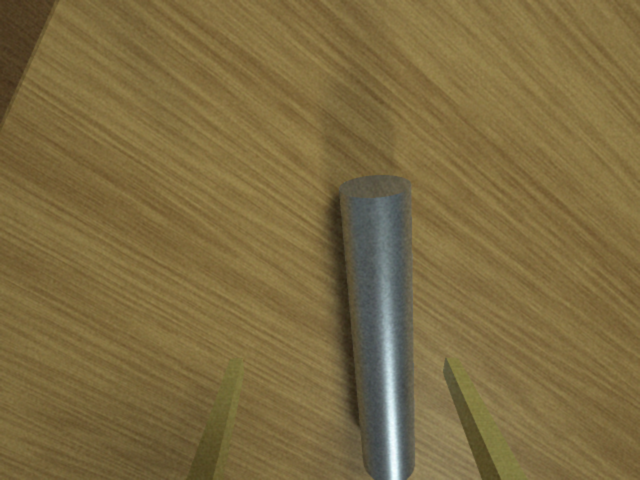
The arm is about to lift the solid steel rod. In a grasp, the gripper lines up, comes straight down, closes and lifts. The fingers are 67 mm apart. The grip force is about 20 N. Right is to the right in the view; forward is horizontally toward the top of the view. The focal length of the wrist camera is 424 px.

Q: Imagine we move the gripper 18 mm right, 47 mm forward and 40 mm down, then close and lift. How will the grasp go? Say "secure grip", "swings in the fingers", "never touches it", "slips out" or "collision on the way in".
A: swings in the fingers

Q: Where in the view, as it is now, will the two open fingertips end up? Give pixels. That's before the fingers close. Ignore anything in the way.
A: (298, 190) and (477, 191)

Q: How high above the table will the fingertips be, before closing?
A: 8 mm

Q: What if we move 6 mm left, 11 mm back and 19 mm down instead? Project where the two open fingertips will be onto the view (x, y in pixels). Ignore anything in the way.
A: (236, 354) and (410, 354)

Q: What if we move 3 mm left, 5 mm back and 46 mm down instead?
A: (253, 302) and (406, 302)

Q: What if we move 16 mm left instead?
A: (194, 365) and (395, 364)

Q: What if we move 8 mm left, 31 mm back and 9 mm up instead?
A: (222, 454) and (415, 453)

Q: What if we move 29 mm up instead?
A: (227, 439) and (473, 437)

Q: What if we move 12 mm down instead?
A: (248, 342) and (434, 341)

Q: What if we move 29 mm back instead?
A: (249, 428) and (434, 427)
